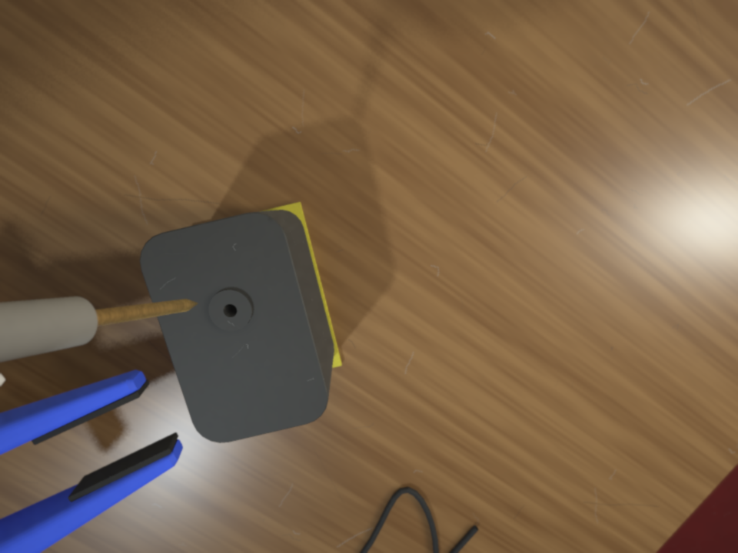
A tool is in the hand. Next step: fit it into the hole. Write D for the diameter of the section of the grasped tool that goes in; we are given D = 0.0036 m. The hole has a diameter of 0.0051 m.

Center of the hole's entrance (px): (230, 310)
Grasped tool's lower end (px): (197, 303)
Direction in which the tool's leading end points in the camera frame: [0.20, -0.02, 0.98]
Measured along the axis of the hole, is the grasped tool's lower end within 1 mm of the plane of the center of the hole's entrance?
No
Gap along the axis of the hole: 30.3 mm
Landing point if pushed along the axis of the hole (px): (227, 283)
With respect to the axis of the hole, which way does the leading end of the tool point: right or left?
Right
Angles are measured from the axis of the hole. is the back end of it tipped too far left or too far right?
left
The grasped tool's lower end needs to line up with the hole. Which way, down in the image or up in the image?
Down
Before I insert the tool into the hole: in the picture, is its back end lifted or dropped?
Lifted
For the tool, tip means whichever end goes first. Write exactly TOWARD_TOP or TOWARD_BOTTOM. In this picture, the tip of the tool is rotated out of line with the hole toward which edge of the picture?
TOWARD_BOTTOM
